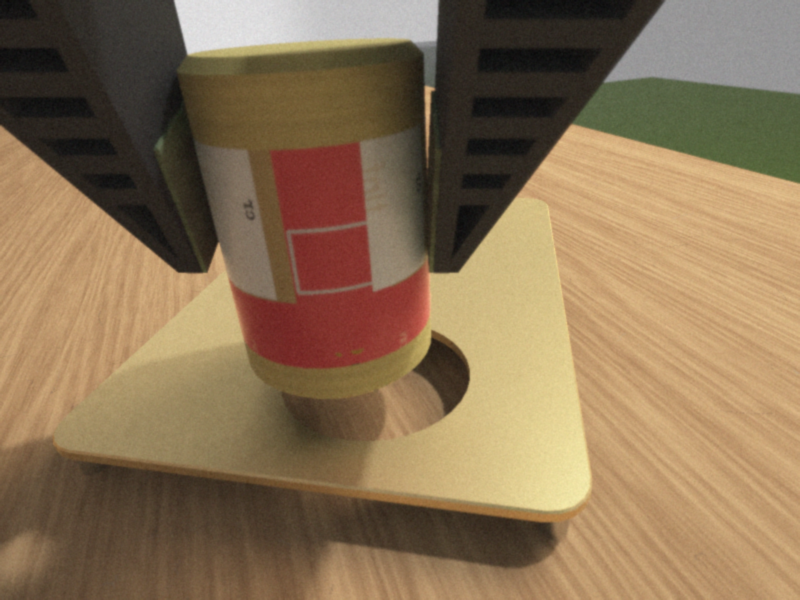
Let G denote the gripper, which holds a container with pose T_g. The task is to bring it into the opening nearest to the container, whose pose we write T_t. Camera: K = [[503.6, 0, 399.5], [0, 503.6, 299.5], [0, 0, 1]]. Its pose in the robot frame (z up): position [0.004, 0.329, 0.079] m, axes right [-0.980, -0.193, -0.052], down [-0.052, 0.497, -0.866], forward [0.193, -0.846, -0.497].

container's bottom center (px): (341, 345)
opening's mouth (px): (375, 371)
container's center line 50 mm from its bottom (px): (309, 99)
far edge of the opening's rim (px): (368, 322)
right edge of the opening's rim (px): (467, 360)
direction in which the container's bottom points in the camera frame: [0.05, 0.87, 0.50]
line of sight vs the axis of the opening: 52°
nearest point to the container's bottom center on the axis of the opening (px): (373, 348)
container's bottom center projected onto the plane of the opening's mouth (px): (344, 368)

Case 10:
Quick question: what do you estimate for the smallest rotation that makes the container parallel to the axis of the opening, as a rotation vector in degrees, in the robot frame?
[0, 0, 0]

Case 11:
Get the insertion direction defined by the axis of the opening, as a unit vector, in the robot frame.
[0.00, 0.00, -1.00]

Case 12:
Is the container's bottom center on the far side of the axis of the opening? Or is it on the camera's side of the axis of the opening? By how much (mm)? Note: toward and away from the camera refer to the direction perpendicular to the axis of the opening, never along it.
far side, 2.5 mm

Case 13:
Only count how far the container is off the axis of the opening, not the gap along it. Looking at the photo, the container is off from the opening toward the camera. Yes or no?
No

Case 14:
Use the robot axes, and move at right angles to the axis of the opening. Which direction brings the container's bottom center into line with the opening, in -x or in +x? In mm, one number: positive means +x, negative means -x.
-7.1
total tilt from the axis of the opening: 0°
